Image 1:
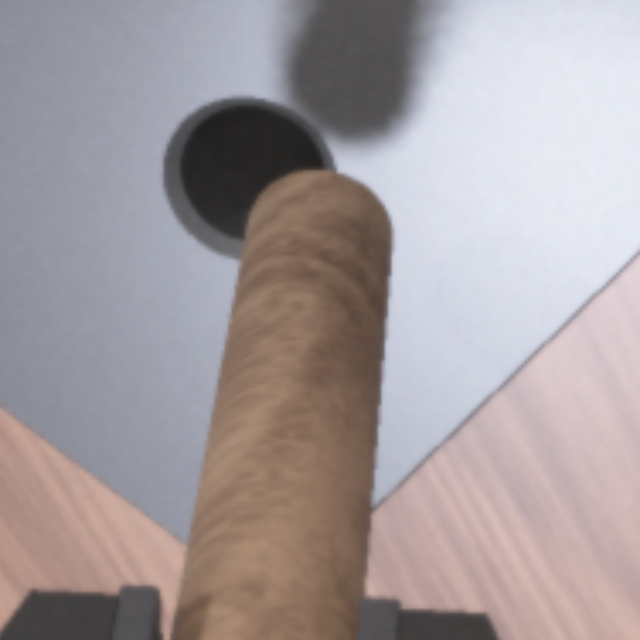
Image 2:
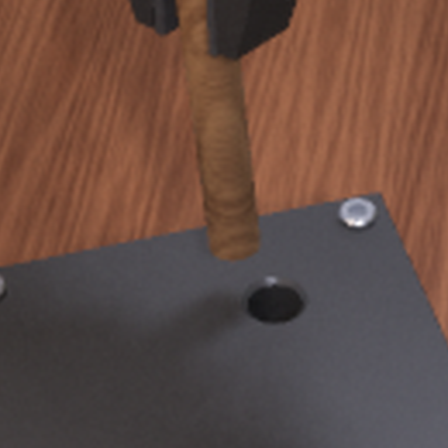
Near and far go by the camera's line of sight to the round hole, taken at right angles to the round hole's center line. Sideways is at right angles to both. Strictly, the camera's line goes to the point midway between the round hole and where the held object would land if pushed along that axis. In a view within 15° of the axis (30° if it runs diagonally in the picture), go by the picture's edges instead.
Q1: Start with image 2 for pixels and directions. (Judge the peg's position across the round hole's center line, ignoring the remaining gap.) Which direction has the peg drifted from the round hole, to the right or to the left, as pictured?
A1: It has drifted to the left.
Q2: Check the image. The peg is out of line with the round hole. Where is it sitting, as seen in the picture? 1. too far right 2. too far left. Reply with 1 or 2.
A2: 2
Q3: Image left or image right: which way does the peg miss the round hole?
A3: Image left
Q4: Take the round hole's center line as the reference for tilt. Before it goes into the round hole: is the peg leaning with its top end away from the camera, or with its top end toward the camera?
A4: away
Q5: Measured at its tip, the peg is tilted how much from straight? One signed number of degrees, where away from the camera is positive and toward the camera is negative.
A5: -4.3°
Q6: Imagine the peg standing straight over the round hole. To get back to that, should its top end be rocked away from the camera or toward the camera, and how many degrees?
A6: Toward the camera, 4.3 degrees.
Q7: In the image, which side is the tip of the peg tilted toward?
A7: Right
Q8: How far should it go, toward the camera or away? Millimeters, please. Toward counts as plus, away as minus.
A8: +1.9 mm
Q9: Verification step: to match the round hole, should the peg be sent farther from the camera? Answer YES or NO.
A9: NO
